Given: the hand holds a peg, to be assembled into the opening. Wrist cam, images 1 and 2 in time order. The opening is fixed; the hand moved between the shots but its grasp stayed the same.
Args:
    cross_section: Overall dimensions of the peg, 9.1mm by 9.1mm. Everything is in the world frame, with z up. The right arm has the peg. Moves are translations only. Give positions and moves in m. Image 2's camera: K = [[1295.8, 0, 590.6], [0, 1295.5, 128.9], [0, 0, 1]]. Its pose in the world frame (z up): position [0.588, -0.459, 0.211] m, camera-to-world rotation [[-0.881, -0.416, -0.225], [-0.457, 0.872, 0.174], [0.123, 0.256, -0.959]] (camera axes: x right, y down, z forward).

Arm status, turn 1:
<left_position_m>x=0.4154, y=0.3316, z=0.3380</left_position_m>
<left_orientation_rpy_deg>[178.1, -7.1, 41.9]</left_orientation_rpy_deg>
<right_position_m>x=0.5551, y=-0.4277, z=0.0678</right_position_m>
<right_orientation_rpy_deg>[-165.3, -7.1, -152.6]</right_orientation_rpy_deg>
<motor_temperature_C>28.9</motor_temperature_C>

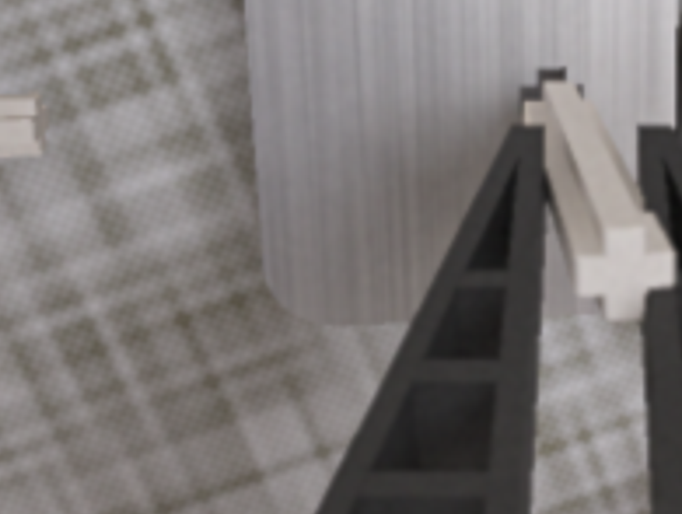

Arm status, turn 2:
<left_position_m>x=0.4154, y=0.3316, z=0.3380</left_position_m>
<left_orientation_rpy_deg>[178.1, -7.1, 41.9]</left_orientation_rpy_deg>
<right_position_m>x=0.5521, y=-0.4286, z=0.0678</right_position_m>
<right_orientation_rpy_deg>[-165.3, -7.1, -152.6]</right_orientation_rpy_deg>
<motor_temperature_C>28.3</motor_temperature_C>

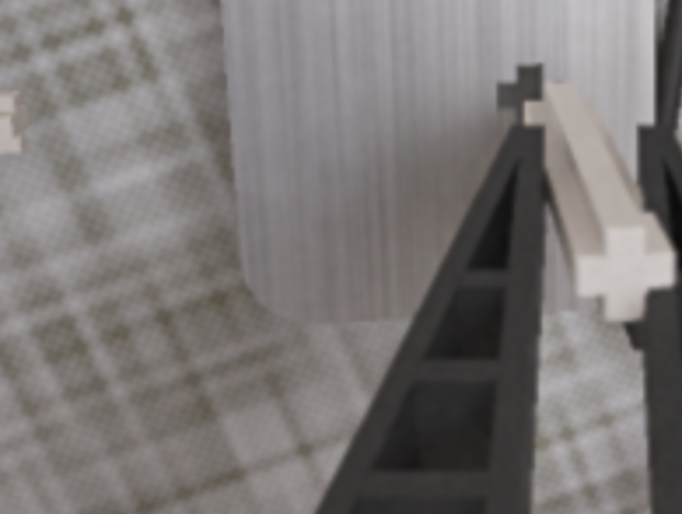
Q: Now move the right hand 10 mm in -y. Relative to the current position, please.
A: x=0.0000, y=-0.0100, z=0.0000
